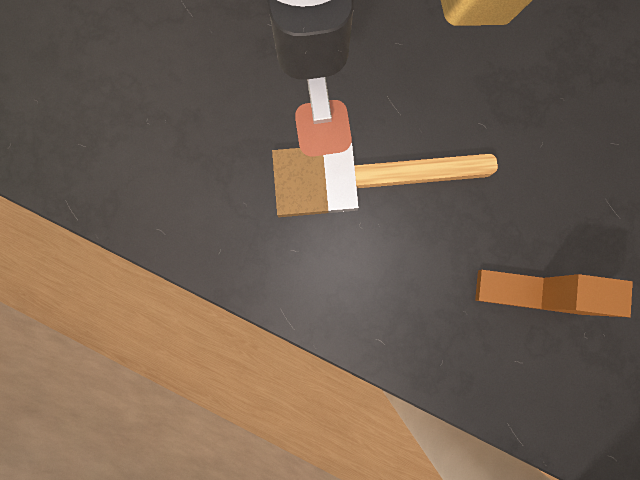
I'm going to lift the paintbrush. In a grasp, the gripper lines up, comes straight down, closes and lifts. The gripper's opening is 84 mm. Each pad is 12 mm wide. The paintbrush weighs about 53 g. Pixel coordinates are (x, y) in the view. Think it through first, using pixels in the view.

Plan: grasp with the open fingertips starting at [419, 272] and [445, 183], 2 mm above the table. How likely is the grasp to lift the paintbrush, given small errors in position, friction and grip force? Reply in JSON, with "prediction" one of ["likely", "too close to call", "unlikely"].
Way in: a finger hits the paintbrush at [442, 178].
Answer: {"prediction": "unlikely"}
